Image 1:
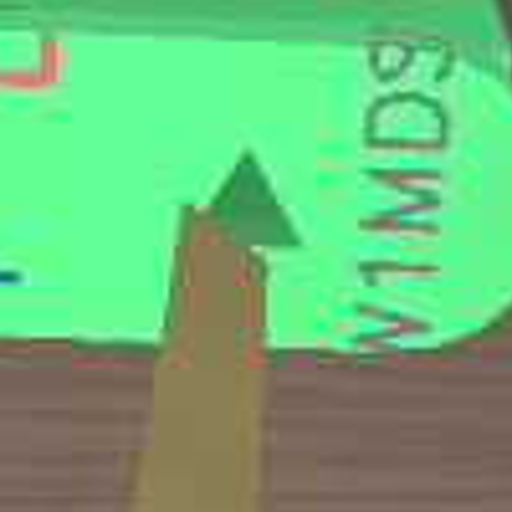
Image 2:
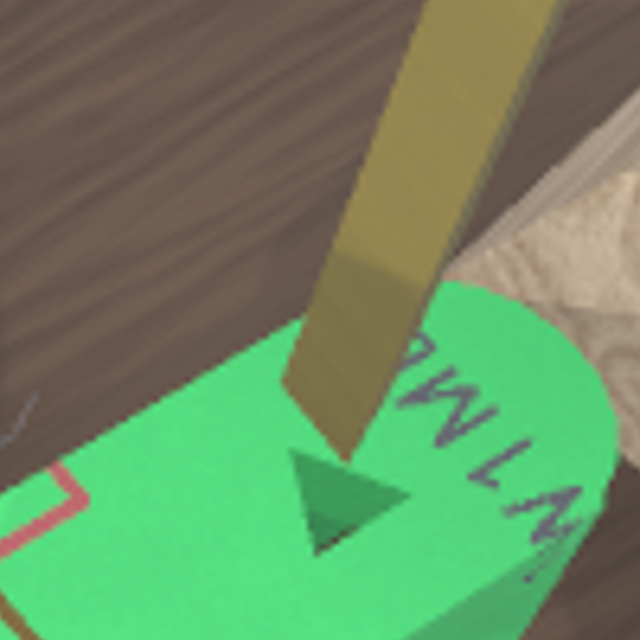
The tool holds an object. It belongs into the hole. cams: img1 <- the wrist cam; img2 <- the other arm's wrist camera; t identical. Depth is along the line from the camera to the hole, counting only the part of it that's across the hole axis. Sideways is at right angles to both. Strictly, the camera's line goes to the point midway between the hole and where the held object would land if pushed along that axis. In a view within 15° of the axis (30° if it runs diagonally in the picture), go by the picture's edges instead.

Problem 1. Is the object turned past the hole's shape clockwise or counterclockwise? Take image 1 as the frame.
counterclockwise
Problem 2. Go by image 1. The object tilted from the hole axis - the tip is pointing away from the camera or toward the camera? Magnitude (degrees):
0 deg
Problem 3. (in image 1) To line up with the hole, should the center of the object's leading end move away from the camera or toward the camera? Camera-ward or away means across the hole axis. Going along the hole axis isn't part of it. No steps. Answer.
away
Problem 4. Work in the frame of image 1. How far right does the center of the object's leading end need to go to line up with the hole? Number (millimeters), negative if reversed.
2.7
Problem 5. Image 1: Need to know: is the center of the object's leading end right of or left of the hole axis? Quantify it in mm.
left, 2.7 mm
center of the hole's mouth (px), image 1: (245, 213)
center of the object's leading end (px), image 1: (206, 251)
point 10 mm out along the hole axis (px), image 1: (242, 262)
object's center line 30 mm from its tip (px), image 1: (184, 444)
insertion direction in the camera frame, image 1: [0.00, -0.35, 0.94]
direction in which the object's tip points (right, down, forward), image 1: [0.01, -0.35, 0.94]
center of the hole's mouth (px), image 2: (339, 499)
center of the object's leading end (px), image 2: (339, 411)
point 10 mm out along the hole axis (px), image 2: (375, 420)
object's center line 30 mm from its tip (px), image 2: (467, 113)
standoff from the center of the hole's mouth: 11.5 mm
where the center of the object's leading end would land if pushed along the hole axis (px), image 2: (299, 503)
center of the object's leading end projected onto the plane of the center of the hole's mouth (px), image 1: (211, 196)
